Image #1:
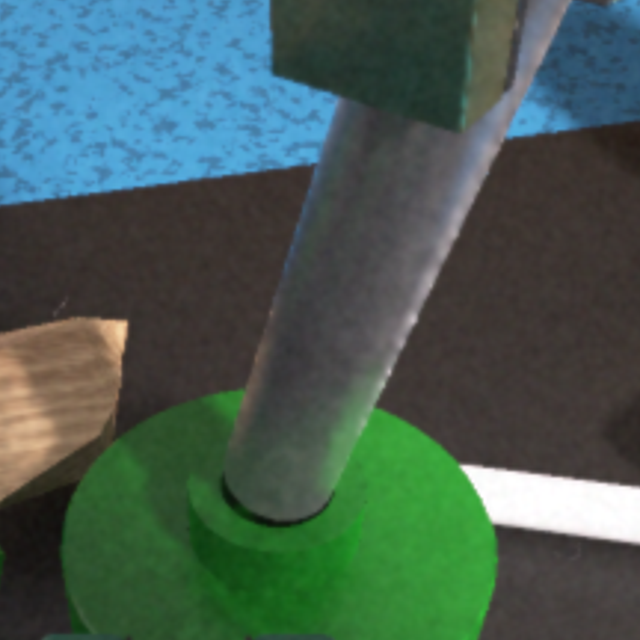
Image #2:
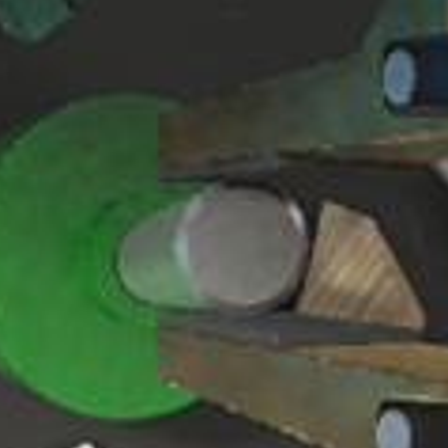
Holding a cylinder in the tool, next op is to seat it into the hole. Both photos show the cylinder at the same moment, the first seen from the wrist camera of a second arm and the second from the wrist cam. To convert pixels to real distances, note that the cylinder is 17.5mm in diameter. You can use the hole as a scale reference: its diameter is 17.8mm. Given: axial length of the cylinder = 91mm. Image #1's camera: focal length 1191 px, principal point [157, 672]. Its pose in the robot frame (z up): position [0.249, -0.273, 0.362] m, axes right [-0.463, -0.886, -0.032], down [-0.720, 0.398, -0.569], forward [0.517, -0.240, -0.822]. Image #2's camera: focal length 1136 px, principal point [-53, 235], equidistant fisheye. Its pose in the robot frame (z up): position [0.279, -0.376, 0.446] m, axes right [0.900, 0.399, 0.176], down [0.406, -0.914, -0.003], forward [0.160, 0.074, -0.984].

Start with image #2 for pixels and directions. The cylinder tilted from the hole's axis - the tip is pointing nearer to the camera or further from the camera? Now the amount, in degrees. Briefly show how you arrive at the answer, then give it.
If it were straight, the cylinder would be seen about 21° from end-on
It's seen about 7° from end-on
Its tail end leans 21 - 7 = 14° nearer to the camera, so its tip points further from the camera
Answer: 14° further

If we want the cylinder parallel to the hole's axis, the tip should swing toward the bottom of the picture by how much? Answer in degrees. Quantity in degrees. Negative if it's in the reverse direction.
-1

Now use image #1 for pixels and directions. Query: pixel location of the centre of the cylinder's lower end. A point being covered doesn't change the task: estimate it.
[277, 476]

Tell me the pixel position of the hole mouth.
[277, 484]

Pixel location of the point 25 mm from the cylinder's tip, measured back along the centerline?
[318, 373]

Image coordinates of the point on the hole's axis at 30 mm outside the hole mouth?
[288, 329]

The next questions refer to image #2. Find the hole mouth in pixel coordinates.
[154, 261]

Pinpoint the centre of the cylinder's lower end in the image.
[158, 260]

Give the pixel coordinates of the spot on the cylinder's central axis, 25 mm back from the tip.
[174, 257]

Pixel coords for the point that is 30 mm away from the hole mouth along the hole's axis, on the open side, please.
[212, 264]

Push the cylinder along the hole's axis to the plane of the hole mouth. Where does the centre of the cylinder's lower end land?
[154, 260]

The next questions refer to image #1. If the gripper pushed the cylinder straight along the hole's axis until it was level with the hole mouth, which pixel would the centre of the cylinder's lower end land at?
[276, 485]

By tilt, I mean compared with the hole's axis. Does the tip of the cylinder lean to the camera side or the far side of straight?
It leans to the far side, by 9°.

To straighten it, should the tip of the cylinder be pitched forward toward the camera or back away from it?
The tip should be pitched forward toward the camera.
